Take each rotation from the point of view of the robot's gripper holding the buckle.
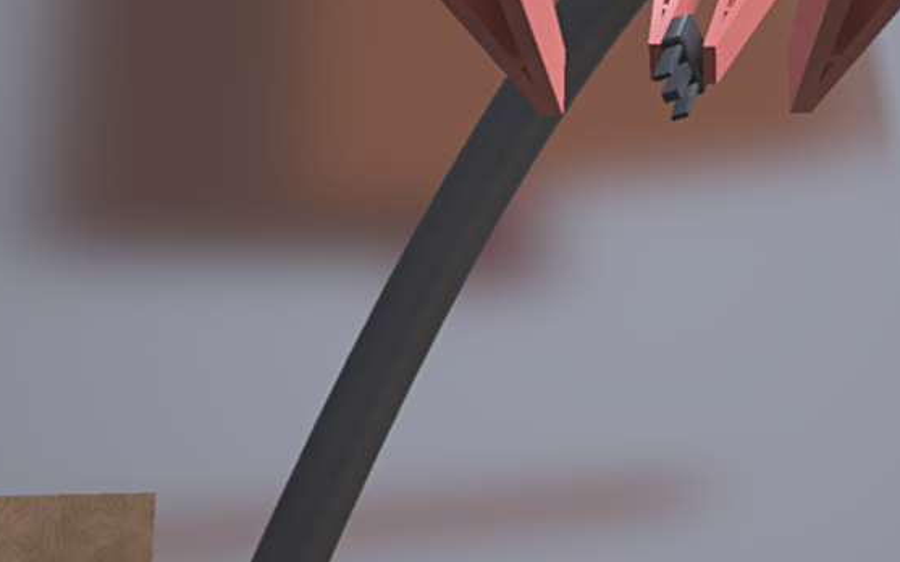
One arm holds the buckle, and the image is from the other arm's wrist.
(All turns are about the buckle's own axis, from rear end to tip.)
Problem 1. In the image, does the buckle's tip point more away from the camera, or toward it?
toward
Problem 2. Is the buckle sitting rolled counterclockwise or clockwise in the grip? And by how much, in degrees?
clockwise, 20.7°
